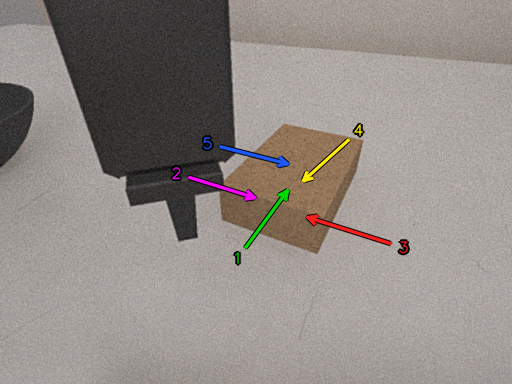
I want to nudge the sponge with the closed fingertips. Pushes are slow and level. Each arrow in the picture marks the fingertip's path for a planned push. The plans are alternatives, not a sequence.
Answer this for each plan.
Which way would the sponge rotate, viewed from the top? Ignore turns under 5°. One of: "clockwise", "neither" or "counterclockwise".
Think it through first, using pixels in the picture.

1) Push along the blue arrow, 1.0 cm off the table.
Center of mass: (297, 177)
Path: (220, 146) to (287, 163)
Looking along the push, its line passes 1.6 cm left of the center of mass.
Pushing on the left turns it clockwise.
Answer: clockwise

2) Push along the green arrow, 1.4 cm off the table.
Center of mass: (297, 177)
Path: (245, 247) to (287, 190)
Looking along the push, its line passes 0.1 cm right of the center of mass.
That leaves almost no lever to turn it.
Answer: neither

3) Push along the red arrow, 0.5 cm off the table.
Center of mass: (297, 177)
Path: (390, 243) to (308, 217)
Looking along the push, its line passes 2.5 cm left of the center of mass.
Pushing on the left turns it clockwise.
Answer: clockwise
